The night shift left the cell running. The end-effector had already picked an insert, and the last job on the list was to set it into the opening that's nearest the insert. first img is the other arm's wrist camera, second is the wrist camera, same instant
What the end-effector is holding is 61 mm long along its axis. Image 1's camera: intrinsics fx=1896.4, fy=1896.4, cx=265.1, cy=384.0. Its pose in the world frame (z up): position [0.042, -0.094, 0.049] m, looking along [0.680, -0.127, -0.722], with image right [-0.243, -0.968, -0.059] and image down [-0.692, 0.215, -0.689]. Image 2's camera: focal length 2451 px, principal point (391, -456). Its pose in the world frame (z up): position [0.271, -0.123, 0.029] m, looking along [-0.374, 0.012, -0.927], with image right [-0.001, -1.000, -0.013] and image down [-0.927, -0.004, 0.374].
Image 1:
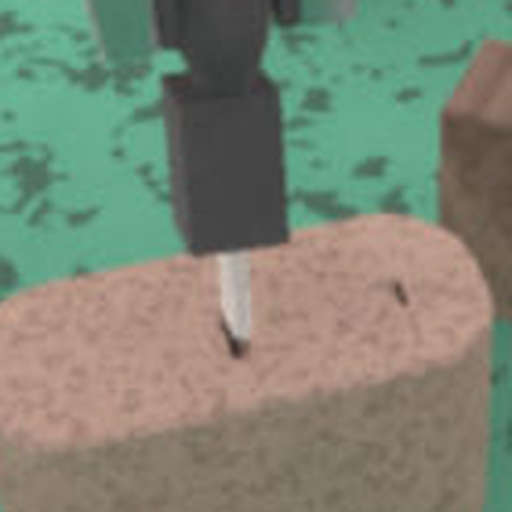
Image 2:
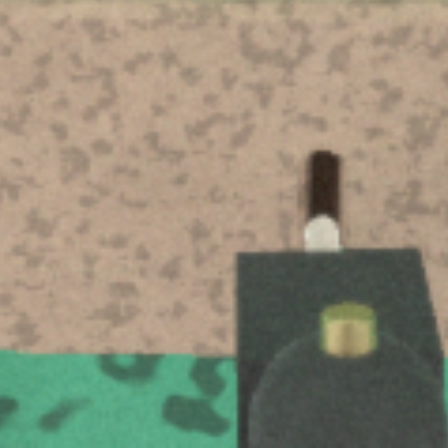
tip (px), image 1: (237, 324)
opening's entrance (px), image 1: (233, 329)
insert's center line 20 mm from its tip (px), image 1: (223, 138)
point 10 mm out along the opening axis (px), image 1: (226, 259)
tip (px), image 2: (322, 280)
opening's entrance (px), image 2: (323, 210)
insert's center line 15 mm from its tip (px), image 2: (332, 379)
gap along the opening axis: 3 mm
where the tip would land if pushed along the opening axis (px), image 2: (324, 246)
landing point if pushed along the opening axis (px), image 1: (239, 346)
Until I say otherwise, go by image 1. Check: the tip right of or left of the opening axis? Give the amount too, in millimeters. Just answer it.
0 mm
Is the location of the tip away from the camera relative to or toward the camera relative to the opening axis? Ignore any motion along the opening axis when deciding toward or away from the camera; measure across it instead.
toward
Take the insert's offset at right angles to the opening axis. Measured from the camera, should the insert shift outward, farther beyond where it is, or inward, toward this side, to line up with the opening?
Outward
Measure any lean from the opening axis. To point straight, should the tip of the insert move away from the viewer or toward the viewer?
away
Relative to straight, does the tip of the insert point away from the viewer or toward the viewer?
toward
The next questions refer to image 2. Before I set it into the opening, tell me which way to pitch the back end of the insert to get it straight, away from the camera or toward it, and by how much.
Away from the camera by 19.9°
